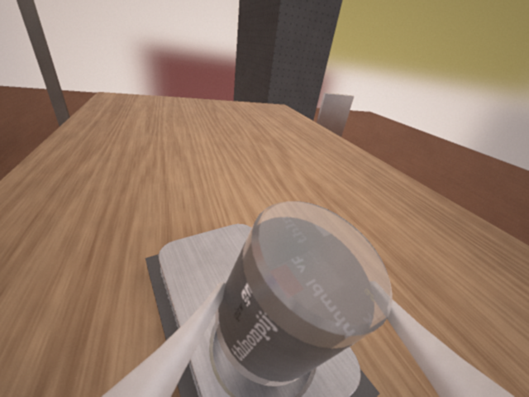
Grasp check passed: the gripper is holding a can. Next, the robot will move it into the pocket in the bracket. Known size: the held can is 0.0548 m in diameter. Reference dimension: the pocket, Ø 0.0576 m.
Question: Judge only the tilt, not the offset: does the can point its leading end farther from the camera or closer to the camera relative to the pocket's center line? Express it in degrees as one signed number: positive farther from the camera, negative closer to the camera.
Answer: 3
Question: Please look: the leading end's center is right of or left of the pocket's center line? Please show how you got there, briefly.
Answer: Leading end at x=267, y=319, pocket at x=264, y=340
Gap along the axis ≈ 22.9 mm
Pushed straight in, it lands at x=261, y=342
Its miss has a component of 2.1 px left
Scale that way ≈ 1.78 px/mm
Offset = 2.1 / 1.78 = 1.2 mm
Answer: left
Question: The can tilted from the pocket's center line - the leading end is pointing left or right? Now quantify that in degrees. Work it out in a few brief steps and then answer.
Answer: Leading end at x=267, y=319
50 mm back along its center line: x=312, y=265
If it were straight, that would be at x=284, y=250
The difference has a component of 30.1 px right
At about 2.6 px/mm, that's 30.1 / 2.6 = 11.6 mm
Its top leans asin(11.6 / 50) = 13° that way, so its leading end points left
Answer: 13° left
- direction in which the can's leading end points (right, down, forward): [-0.34, 0.73, 0.59]
